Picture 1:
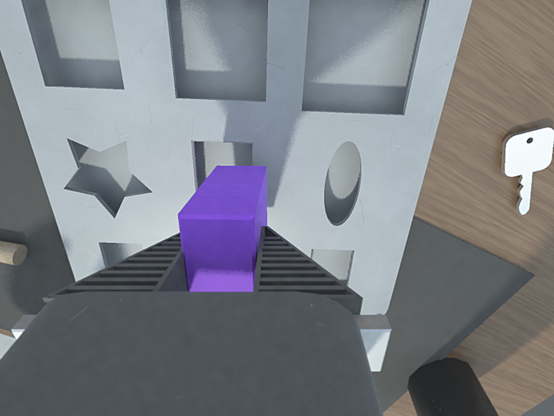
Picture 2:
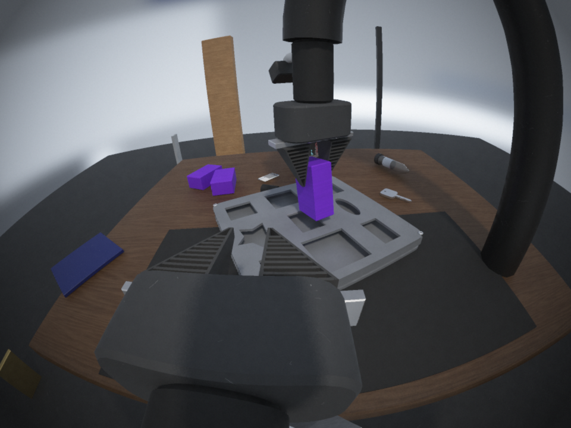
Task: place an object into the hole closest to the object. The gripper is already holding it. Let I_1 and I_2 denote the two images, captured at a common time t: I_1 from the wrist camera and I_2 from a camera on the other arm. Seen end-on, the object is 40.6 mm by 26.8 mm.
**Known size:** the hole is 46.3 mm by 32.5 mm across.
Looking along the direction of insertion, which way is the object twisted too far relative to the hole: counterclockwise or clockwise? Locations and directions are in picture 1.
counterclockwise
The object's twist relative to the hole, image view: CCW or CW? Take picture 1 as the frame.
CCW
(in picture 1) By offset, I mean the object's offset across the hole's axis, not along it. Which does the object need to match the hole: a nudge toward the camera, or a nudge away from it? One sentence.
It needs a nudge toward the camera.
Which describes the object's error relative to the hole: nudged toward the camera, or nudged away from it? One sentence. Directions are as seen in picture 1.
It's nudged away from the camera.
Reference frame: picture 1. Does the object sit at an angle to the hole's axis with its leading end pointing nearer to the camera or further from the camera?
Further
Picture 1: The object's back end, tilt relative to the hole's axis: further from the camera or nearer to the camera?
Nearer
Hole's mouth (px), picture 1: (224, 181)
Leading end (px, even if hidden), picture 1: (243, 200)
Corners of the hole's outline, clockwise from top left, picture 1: (192, 141), (252, 144), (252, 217), (199, 215)
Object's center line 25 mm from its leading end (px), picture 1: (236, 218)
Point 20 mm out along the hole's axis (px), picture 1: (218, 197)
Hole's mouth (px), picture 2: (305, 219)
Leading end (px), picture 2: (316, 212)
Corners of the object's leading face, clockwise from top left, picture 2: (300, 210), (315, 205), (332, 215), (316, 221)
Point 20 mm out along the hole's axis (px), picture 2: (305, 206)
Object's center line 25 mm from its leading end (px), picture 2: (314, 194)
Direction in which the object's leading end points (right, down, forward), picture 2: [0.13, 0.89, 0.45]
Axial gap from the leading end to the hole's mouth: 10 mm
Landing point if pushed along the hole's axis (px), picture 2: (316, 219)
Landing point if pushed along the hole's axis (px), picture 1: (245, 192)
